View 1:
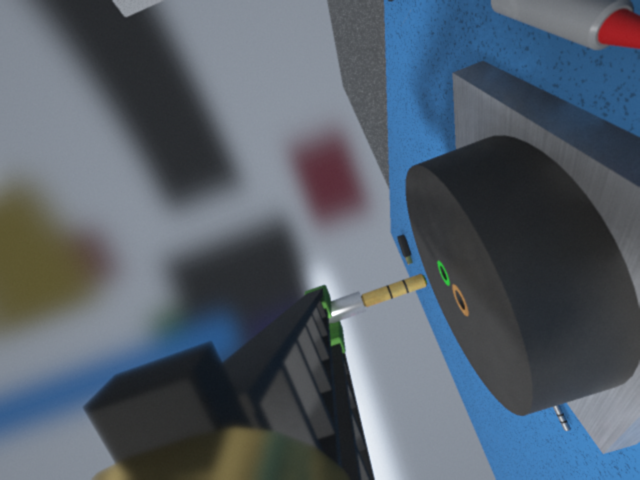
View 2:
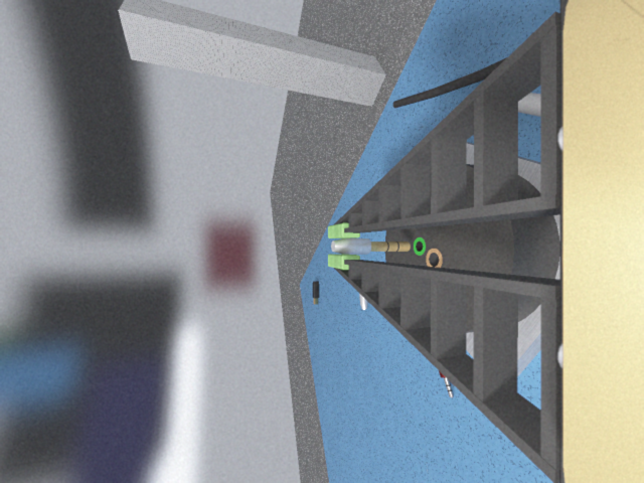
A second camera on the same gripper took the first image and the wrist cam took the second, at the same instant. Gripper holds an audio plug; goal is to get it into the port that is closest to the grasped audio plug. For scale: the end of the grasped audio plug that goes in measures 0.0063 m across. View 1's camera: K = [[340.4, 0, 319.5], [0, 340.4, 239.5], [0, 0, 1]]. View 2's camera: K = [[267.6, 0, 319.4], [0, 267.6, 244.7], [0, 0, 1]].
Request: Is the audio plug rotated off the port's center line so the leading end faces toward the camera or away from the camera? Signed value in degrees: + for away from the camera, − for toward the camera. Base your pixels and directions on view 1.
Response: 0
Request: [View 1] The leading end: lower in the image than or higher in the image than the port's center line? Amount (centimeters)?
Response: 0.00 cm
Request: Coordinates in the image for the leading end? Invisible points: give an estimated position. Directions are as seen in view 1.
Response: (425, 279)
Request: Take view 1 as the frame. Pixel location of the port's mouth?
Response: (443, 273)
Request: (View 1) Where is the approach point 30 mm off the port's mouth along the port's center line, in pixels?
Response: (380, 295)
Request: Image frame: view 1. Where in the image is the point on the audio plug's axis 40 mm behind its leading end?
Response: (342, 308)
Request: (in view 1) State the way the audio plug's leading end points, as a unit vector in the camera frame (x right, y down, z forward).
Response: [0.94, -0.34, -0.08]
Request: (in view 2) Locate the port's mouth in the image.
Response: (419, 246)
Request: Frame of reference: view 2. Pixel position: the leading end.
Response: (408, 246)
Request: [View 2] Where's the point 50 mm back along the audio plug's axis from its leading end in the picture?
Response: (337, 246)
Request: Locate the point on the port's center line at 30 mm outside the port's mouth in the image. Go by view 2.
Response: (379, 246)
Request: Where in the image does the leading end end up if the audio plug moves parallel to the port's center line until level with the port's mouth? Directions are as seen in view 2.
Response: (419, 246)
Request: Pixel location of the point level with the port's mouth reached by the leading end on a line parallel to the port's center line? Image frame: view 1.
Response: (443, 273)
